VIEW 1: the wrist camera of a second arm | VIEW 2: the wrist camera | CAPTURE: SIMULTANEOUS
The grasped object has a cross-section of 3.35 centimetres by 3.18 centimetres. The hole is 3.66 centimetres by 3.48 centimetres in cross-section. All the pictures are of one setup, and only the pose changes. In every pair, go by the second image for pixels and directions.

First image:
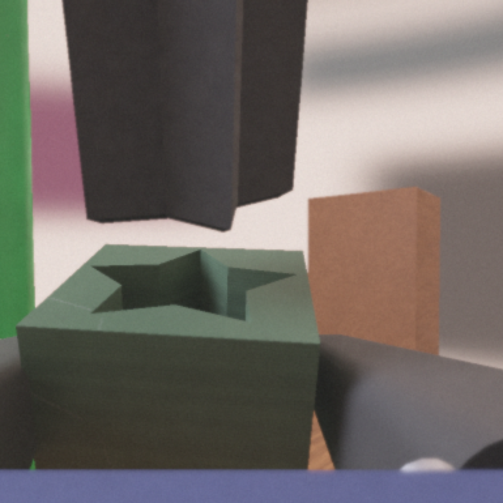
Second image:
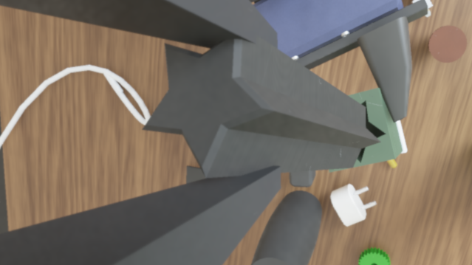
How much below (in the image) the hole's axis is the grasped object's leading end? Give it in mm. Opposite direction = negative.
2.2
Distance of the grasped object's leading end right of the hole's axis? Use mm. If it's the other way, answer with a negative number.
1.1
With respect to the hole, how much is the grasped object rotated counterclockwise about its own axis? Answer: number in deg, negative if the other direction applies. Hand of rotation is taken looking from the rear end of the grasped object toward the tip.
-6.2
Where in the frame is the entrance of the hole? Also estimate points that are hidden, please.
[353, 130]
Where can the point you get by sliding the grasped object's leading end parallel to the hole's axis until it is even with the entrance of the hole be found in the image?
[355, 134]

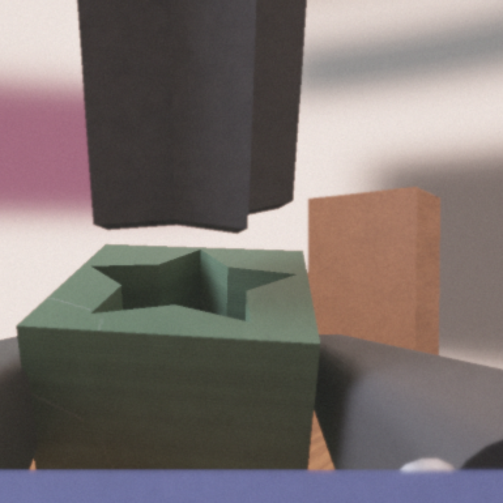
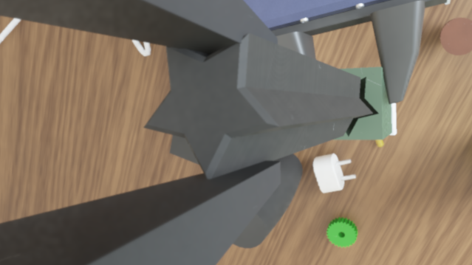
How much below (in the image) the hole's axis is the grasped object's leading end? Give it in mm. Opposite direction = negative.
0.0
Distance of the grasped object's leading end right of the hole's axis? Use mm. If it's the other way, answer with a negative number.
0.0
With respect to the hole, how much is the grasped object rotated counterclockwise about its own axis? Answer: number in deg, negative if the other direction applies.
0.0
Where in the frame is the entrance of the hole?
[347, 104]
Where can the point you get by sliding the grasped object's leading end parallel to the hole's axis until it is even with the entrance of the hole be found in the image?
[347, 104]

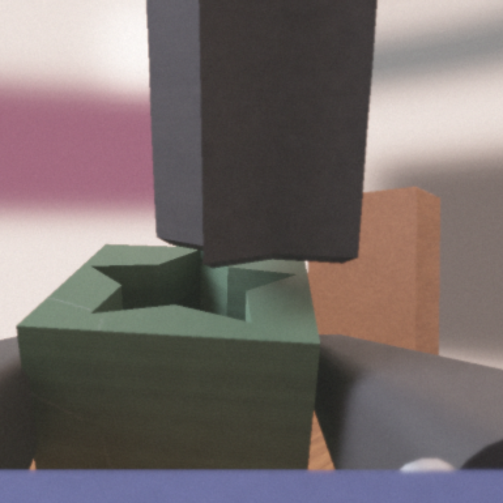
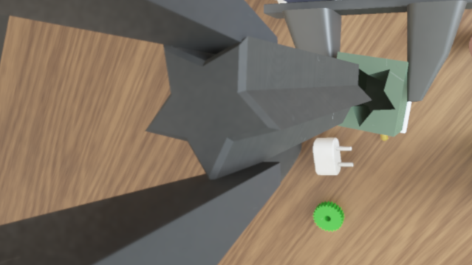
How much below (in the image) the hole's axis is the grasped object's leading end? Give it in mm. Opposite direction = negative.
-1.2
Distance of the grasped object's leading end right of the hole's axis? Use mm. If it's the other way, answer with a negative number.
-12.0
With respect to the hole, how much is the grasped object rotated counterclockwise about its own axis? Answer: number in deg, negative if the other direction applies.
11.4
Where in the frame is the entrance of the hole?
[365, 93]
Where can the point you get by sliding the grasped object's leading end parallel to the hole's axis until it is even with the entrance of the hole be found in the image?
[344, 91]
